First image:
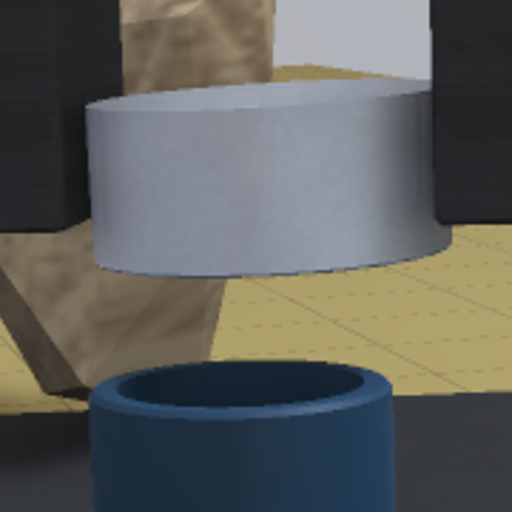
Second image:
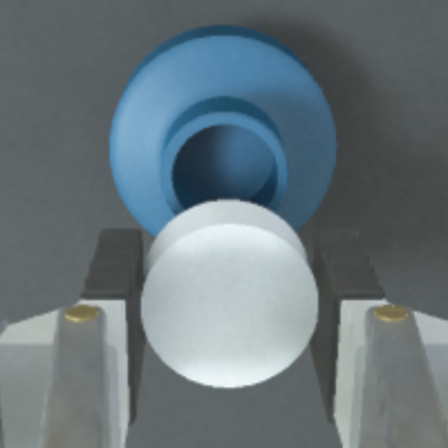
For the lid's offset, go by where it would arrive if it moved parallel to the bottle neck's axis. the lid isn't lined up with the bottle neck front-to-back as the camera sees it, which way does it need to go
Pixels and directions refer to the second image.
forward, toward the camera
